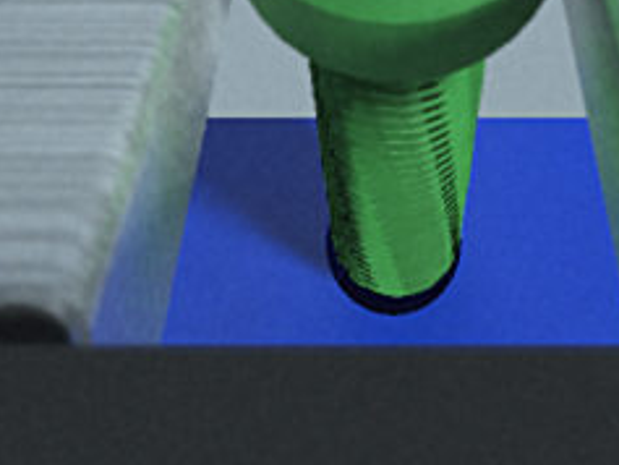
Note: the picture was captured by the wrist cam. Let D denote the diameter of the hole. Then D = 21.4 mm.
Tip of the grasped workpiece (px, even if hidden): [396, 227]
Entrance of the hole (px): [393, 240]
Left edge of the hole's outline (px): [325, 240]
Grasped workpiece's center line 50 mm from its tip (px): [396, 119]
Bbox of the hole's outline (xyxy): [325, 169, 461, 314]
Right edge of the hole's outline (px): [461, 240]
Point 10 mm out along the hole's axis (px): [393, 222]
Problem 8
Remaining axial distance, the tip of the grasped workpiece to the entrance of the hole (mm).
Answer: Unclear when looking along the axis: about 0 to 18 mm. A side view would settle it.
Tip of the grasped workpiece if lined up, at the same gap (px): [393, 226]
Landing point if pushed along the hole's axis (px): [396, 241]
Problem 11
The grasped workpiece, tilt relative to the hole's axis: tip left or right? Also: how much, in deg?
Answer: 0°
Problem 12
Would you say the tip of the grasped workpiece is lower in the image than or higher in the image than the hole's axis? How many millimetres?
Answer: 0 mm
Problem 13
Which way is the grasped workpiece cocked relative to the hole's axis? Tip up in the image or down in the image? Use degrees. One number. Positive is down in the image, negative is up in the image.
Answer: 0
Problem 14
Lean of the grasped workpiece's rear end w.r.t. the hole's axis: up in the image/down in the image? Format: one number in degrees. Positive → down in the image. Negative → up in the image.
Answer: 0
